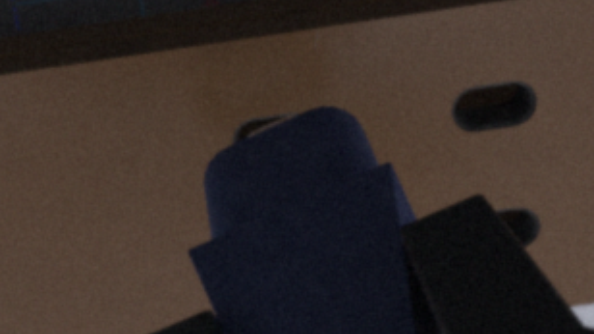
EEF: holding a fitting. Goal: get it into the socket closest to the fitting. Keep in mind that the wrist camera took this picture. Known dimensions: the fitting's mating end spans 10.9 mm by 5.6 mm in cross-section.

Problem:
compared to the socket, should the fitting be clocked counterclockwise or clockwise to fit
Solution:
clockwise
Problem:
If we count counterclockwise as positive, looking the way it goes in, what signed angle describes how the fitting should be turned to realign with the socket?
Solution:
-18°
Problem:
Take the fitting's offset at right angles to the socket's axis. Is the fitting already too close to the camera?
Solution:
Yes
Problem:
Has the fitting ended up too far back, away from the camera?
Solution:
No
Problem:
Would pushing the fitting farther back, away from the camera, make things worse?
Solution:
No
